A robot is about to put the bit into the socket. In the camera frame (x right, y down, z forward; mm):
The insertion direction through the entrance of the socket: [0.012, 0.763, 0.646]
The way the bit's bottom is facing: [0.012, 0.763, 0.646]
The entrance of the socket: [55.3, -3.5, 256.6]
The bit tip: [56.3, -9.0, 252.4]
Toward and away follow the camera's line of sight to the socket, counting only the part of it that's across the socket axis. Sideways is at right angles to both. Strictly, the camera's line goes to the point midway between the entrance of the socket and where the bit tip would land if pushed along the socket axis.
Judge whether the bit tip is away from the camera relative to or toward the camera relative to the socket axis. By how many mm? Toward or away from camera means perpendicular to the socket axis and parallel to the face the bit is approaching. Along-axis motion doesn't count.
away, 1 mm
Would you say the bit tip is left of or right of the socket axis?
right
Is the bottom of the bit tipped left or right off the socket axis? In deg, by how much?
0°
